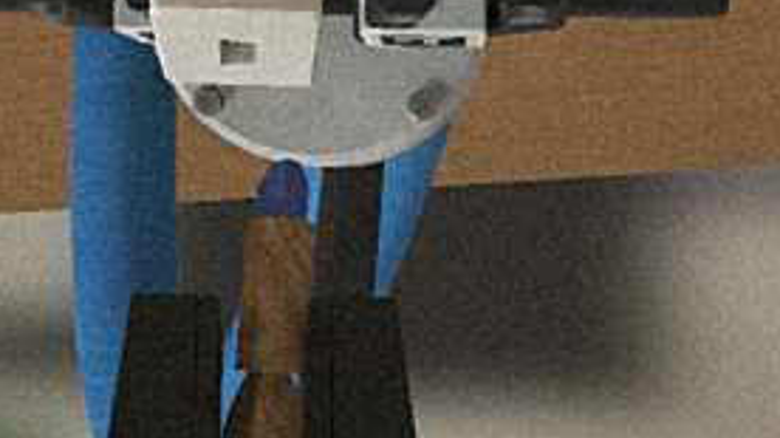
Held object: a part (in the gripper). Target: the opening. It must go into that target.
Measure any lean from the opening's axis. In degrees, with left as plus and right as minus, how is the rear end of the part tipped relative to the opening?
+3°
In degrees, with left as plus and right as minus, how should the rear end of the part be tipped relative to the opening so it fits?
-3°
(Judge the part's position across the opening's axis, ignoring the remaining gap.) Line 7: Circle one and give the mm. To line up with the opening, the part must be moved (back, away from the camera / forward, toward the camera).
Forward, toward the camera, 8.8 mm
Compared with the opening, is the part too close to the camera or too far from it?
Too far
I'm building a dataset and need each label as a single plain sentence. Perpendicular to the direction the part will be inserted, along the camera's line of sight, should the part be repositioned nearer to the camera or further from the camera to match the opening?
It should be repositioned nearer to the camera.
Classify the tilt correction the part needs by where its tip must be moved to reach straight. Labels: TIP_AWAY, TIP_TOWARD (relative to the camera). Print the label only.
TIP_AWAY
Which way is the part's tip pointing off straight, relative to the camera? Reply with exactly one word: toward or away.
toward
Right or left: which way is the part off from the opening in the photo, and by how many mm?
Right, 5.0 mm
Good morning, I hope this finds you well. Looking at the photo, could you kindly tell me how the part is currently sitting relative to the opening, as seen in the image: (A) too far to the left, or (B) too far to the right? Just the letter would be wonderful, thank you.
B
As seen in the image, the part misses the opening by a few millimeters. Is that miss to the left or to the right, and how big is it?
To the right, 5.0 mm
